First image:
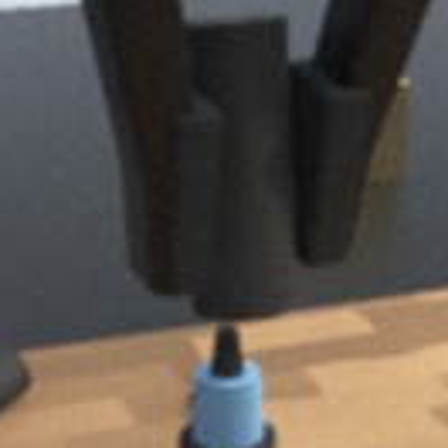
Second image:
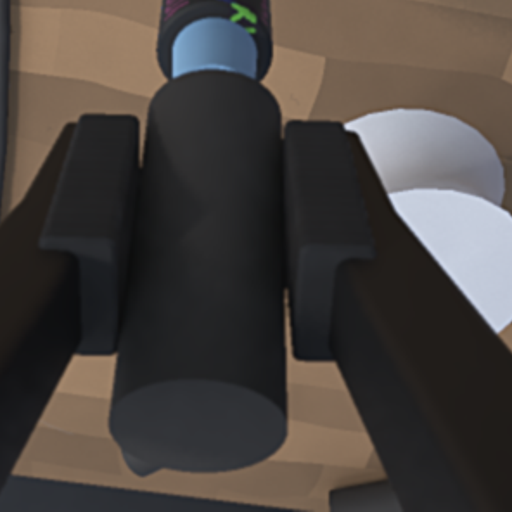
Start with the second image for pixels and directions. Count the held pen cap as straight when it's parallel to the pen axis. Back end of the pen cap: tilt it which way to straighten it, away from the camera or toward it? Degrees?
Toward the camera, 8°
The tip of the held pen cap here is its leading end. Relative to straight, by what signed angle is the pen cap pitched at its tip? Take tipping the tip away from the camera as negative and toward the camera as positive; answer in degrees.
+8°
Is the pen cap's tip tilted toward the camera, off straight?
Yes.
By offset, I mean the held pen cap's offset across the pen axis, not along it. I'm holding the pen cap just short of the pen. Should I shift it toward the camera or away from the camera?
I should shift it away from the camera.
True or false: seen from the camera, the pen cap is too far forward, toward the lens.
True
